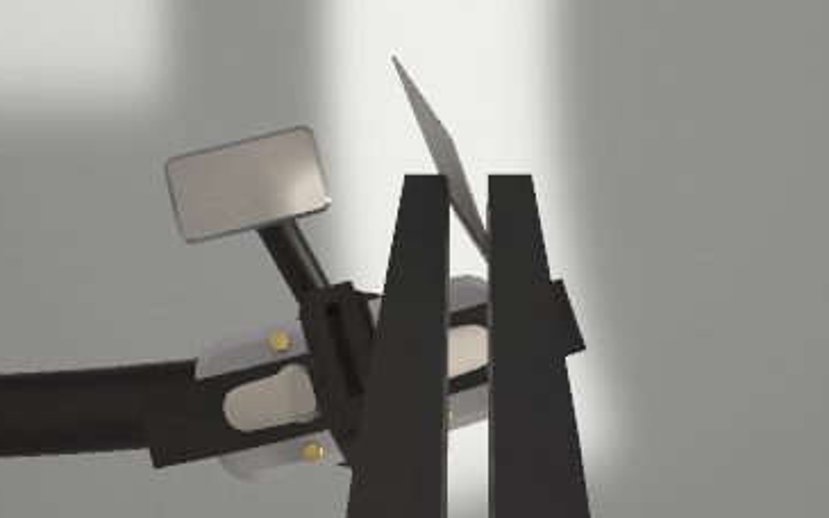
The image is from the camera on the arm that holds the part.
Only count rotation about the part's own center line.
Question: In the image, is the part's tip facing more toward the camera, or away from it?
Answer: away
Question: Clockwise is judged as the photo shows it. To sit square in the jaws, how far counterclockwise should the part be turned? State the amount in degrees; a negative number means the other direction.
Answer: -30.0
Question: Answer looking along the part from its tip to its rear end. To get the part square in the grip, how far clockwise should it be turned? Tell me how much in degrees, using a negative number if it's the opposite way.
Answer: -30.0
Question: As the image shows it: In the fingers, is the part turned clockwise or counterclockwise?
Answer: counterclockwise
